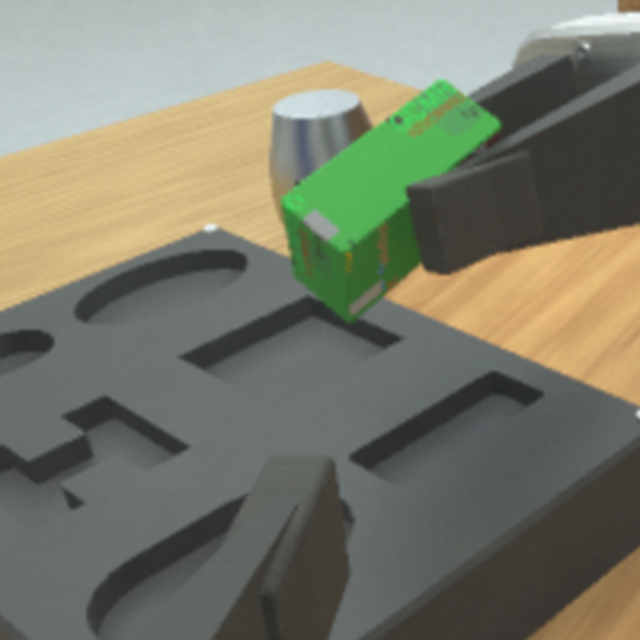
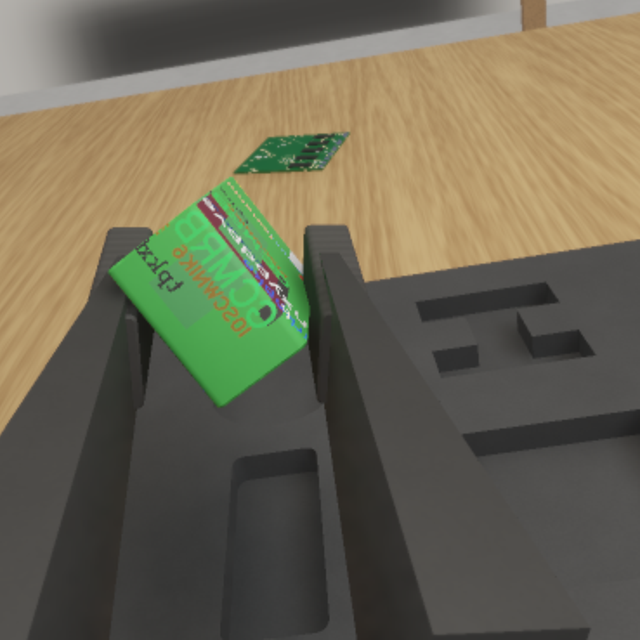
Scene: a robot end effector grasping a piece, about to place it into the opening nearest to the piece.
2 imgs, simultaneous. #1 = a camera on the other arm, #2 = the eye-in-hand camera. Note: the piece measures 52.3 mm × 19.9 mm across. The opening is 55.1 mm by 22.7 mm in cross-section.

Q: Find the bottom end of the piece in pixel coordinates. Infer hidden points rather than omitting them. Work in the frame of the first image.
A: (396, 237)
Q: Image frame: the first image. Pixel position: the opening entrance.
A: (449, 424)
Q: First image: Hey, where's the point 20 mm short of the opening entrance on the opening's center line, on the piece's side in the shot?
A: (439, 362)
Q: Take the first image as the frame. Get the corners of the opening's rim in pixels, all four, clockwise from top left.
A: (343, 457), (492, 369), (548, 393), (400, 488)
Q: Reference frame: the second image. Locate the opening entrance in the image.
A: (274, 532)
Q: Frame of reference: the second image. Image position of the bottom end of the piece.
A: (272, 334)
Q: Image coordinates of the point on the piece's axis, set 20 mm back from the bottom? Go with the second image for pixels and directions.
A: (211, 257)
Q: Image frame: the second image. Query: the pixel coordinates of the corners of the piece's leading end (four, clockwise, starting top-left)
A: (249, 326), (311, 279), (306, 345), (220, 409)
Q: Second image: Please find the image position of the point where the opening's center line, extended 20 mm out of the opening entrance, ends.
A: (258, 465)
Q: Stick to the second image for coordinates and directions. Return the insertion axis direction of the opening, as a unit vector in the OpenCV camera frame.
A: [0.17, 0.90, 0.40]
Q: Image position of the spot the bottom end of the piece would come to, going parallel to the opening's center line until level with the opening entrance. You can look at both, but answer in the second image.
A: (313, 528)
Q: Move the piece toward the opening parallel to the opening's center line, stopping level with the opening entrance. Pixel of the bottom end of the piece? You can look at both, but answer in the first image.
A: (428, 412)
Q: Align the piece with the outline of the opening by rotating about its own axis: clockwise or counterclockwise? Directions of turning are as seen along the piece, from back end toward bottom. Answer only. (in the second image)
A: clockwise
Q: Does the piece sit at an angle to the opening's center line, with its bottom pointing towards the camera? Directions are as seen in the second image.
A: yes
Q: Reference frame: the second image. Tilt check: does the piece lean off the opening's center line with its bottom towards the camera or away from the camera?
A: towards
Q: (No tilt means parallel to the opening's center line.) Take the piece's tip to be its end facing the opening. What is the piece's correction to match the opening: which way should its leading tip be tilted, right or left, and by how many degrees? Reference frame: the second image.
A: Left, 26 degrees
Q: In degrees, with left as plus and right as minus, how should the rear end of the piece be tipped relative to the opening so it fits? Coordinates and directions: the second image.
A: -26°
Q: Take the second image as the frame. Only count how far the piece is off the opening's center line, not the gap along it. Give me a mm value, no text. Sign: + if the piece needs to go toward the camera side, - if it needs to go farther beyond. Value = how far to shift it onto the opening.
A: -1.7
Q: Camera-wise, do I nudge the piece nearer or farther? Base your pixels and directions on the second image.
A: farther
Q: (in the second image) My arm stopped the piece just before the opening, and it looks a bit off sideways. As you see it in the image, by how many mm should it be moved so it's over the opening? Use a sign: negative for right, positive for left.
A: +9.0 mm
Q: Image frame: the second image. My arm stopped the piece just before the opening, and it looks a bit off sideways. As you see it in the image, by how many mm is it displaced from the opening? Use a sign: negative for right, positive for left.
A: -9.0 mm
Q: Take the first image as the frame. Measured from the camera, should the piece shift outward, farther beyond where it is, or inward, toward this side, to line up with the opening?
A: Inward
